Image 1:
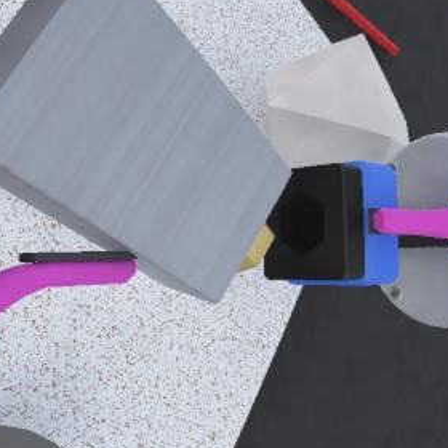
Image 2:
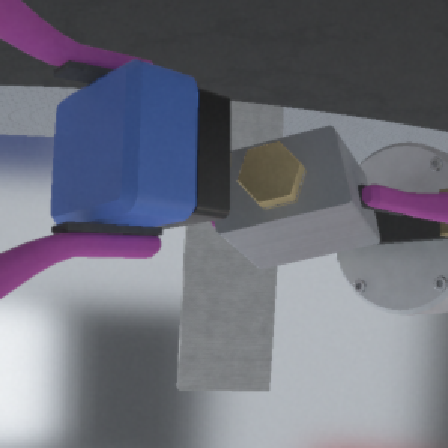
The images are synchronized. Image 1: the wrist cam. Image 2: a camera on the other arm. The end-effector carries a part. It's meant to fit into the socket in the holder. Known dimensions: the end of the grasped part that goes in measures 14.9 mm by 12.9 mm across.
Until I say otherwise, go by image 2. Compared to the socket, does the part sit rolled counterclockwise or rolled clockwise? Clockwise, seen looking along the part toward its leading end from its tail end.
Clockwise
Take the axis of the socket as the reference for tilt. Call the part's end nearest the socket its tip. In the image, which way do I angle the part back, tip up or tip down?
Tip down
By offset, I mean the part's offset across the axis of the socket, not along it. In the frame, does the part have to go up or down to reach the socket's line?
It has to go down in the frame.
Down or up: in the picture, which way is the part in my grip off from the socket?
up
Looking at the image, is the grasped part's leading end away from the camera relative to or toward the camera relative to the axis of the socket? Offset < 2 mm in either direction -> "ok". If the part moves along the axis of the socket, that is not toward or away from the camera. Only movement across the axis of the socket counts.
Toward
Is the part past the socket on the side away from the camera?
No
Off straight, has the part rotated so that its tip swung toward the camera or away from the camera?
Toward the camera
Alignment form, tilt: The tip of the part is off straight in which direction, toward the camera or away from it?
The tip is off straight by 30° toward the camera.
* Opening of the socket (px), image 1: (301, 223)
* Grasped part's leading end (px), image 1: (246, 247)
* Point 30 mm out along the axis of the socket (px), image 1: (211, 219)
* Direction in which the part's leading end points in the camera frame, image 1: [0.66, 0.48, 0.57]
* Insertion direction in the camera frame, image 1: [0.77, -0.05, 0.64]
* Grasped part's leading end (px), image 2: (268, 172)
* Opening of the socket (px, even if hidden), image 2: (187, 166)
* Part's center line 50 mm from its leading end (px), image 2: (303, 211)
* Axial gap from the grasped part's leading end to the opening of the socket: 18.2 mm
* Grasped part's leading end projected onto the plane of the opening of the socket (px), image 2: (204, 156)
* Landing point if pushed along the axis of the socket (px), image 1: (298, 247)
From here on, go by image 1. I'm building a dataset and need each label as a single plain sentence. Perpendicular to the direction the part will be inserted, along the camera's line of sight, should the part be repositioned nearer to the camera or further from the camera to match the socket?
It should be repositioned nearer to the camera.
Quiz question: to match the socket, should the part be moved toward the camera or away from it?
Toward it
